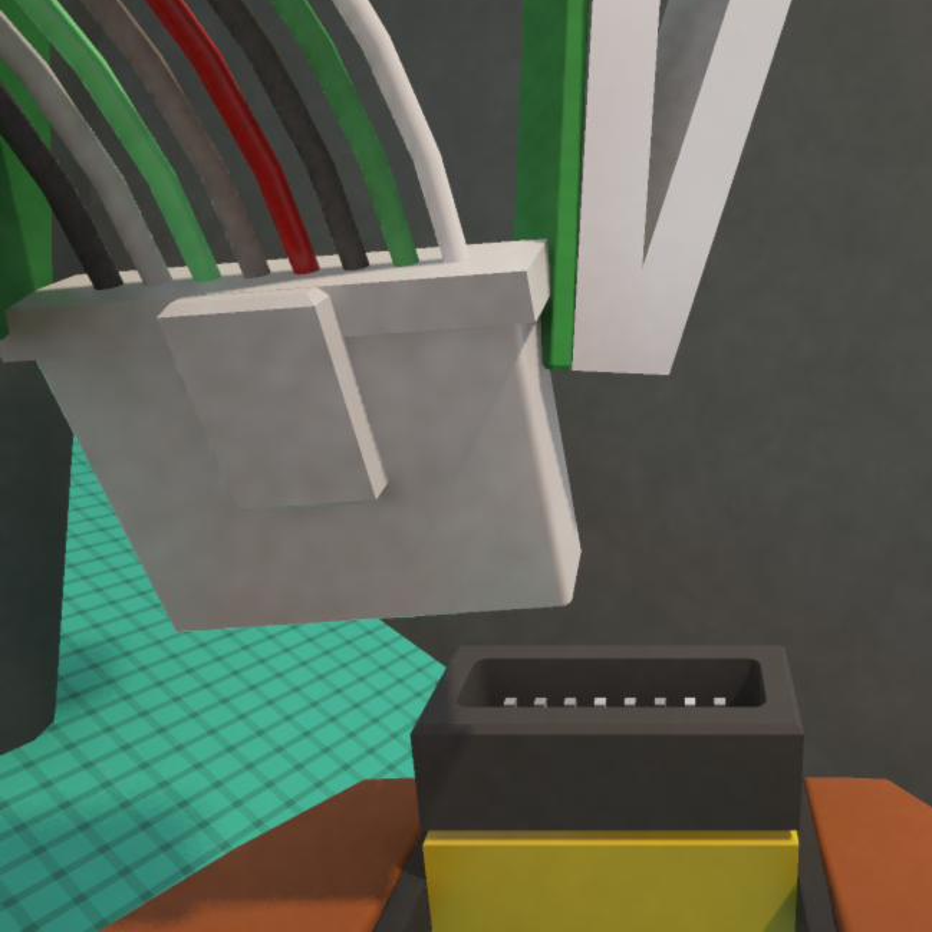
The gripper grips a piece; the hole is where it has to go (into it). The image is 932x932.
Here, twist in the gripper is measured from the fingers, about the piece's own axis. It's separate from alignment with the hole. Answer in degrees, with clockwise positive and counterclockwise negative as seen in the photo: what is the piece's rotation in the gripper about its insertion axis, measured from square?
+21°
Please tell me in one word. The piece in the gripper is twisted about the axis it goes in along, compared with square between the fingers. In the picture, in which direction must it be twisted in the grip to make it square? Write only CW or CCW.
CCW
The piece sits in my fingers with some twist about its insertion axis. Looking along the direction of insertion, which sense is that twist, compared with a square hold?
Clockwise
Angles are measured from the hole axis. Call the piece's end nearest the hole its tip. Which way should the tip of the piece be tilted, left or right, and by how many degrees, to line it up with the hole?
Left, 7 degrees
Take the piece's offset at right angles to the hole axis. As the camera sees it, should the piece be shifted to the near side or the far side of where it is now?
the far side
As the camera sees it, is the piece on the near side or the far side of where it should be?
the near side
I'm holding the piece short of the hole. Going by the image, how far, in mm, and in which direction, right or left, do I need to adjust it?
12.1 mm, right
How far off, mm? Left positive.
12.1 mm
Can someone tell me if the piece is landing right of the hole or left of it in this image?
It's landing left of it.
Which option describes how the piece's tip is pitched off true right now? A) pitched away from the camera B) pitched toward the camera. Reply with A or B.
A
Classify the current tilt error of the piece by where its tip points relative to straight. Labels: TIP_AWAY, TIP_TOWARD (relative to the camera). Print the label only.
TIP_AWAY
